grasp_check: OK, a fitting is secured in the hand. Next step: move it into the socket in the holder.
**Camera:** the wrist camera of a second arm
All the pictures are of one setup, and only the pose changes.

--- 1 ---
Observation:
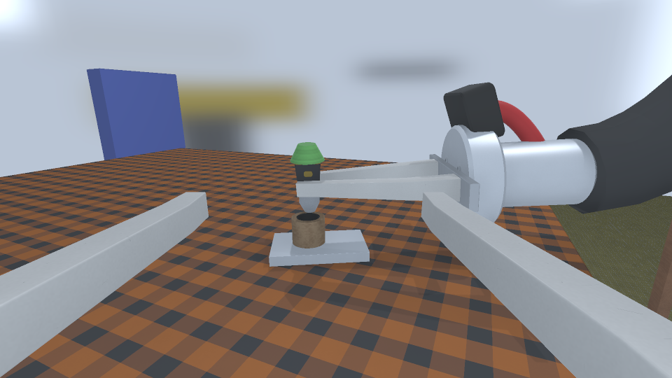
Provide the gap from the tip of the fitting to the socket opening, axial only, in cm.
0.0 cm

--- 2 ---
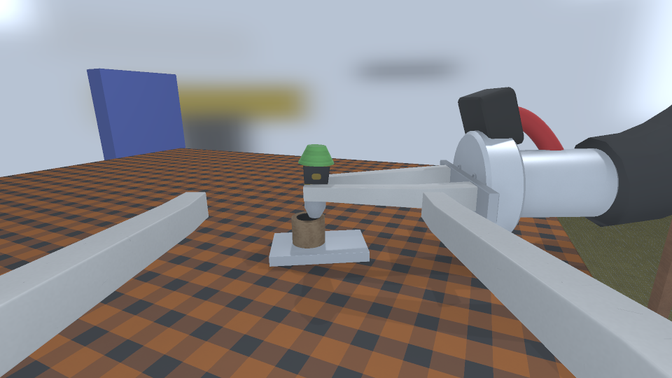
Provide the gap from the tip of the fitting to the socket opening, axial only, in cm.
0.0 cm

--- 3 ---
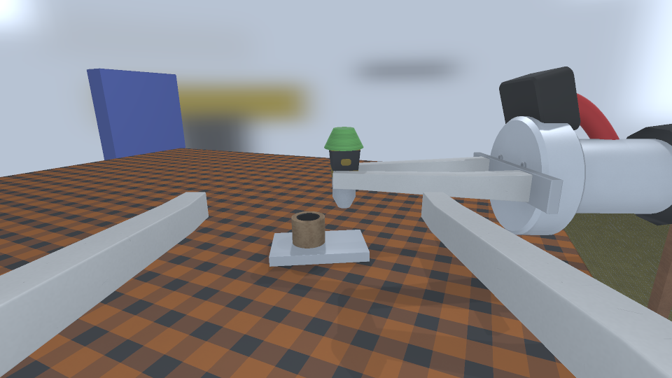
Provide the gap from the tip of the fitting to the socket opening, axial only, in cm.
1.5 cm

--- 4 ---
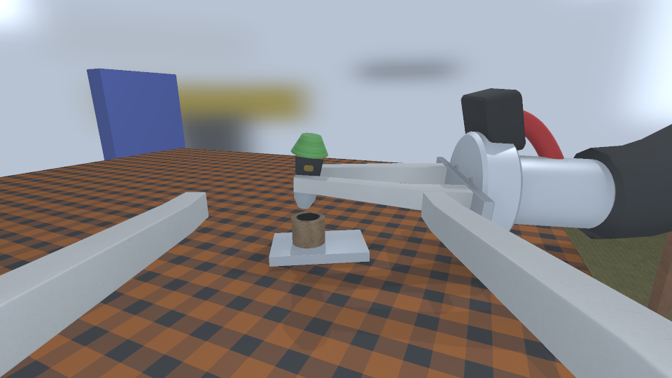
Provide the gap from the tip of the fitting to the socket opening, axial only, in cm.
1.0 cm

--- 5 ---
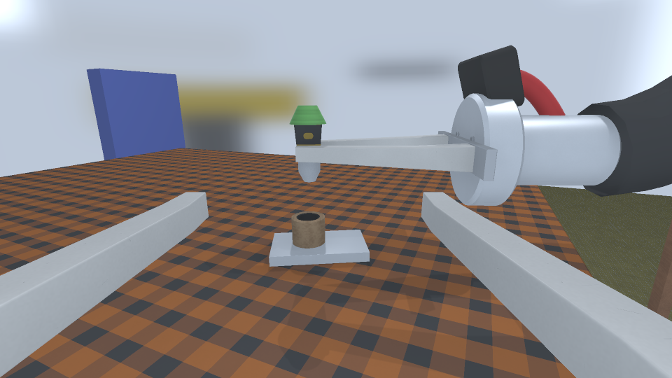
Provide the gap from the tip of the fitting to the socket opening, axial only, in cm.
3.0 cm

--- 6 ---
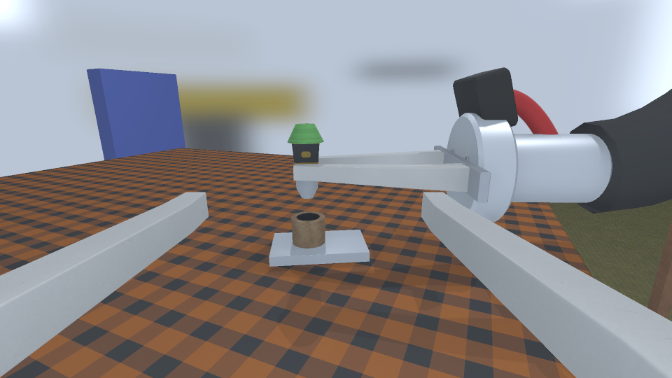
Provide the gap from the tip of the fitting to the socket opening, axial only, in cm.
1.6 cm

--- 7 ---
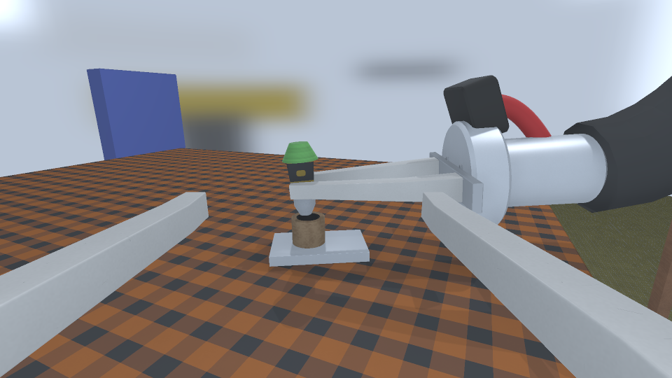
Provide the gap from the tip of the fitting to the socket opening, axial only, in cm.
0.3 cm

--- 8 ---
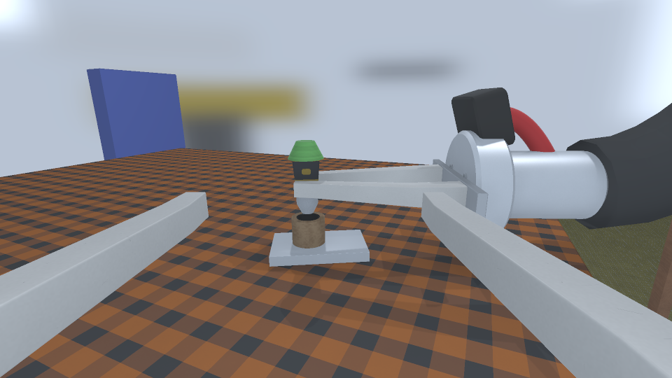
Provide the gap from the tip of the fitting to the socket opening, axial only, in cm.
0.4 cm
